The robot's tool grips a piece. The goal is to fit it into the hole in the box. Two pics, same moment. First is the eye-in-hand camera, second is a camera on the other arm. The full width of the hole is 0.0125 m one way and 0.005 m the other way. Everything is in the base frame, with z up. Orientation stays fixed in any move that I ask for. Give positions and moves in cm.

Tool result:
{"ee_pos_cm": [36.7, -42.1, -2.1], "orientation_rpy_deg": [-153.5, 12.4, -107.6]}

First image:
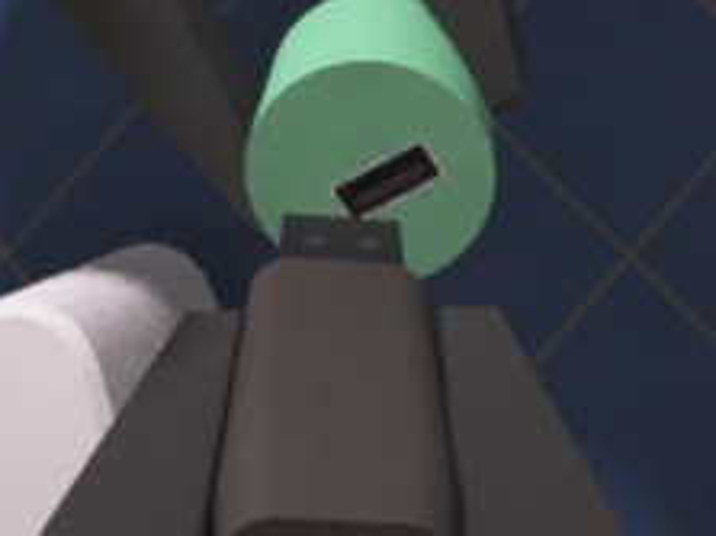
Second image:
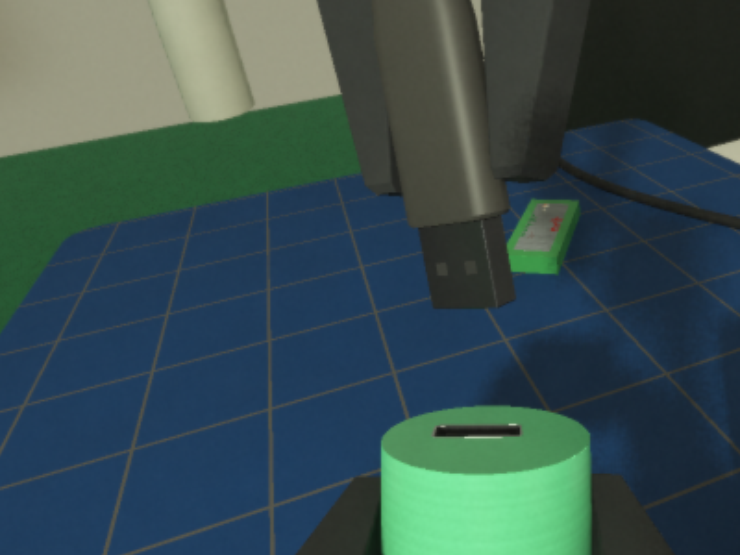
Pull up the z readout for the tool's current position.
-2.1
